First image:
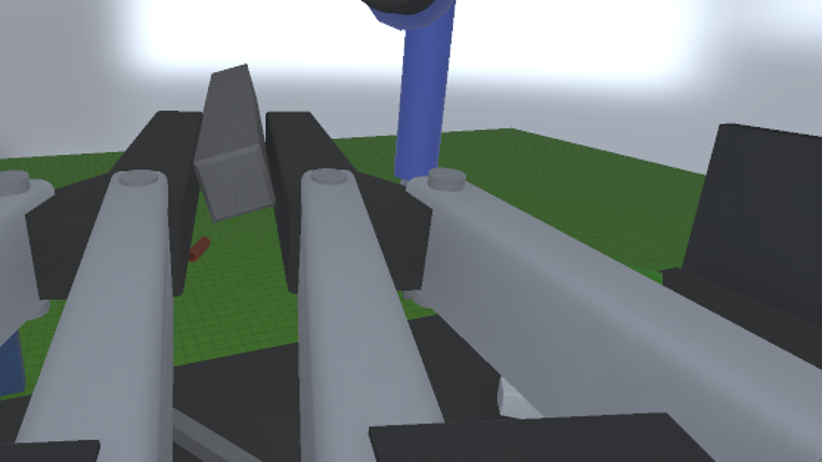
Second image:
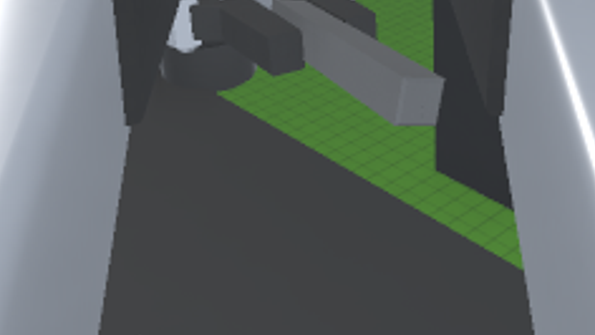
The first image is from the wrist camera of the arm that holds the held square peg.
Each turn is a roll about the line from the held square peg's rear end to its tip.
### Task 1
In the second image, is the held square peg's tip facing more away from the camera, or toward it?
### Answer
Toward
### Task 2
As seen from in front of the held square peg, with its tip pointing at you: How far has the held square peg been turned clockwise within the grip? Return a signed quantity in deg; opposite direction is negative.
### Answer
16
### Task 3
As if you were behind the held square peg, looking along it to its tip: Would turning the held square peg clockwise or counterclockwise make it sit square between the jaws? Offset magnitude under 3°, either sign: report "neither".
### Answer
Clockwise
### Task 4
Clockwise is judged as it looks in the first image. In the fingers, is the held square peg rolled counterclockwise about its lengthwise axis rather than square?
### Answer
Yes
